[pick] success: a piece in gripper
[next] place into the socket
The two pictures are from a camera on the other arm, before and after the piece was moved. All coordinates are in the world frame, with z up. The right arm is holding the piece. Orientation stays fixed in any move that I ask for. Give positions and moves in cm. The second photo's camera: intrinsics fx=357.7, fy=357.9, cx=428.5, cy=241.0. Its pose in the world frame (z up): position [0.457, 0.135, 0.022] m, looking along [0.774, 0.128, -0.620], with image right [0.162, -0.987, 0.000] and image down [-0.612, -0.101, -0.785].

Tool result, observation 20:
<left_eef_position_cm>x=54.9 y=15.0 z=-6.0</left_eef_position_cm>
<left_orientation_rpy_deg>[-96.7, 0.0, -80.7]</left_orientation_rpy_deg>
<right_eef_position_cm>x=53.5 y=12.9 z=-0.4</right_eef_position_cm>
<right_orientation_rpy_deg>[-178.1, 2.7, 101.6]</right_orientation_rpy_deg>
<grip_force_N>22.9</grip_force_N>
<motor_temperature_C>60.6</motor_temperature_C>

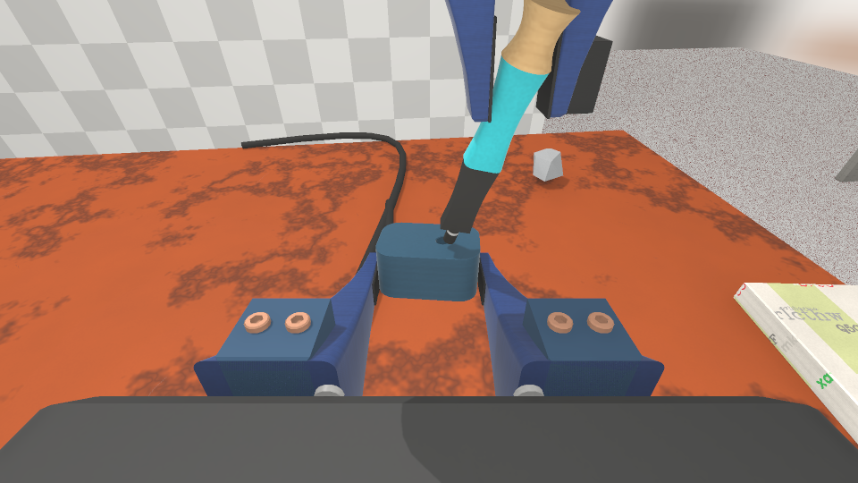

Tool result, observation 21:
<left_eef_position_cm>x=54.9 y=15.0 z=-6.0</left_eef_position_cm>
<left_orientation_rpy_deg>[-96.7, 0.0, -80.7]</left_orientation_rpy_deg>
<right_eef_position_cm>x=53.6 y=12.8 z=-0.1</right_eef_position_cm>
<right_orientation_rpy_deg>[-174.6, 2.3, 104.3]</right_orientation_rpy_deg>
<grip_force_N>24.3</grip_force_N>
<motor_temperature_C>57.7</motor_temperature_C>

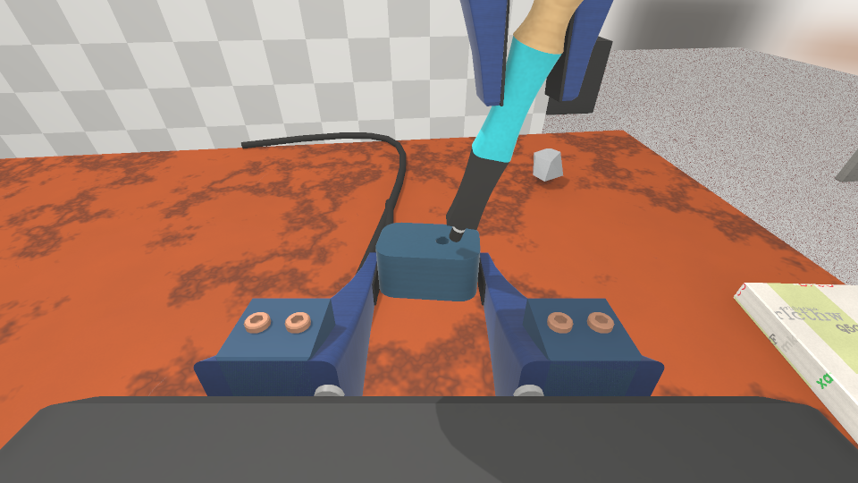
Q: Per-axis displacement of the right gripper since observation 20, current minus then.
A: x=0.1 y=-0.1 z=0.3
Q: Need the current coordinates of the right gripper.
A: x=53.6 y=12.8 z=-0.1
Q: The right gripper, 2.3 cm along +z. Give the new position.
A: x=53.6 y=12.8 z=2.2
